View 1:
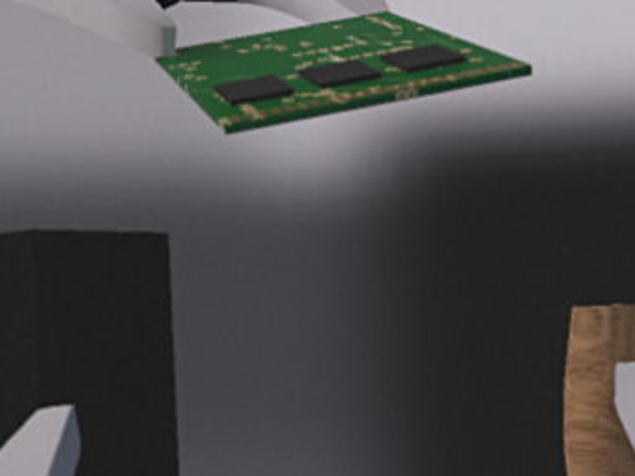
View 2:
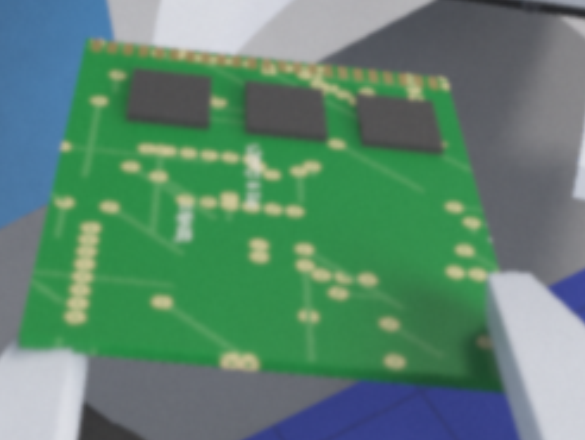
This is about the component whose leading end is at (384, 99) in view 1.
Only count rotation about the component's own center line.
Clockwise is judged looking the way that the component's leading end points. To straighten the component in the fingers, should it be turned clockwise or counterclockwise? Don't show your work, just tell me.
counterclockwise
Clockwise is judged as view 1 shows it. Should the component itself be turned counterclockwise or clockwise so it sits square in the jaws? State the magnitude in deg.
11° clockwise
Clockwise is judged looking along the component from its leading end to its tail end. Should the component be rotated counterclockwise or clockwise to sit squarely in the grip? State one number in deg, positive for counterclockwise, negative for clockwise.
-11
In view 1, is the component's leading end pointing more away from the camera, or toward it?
toward
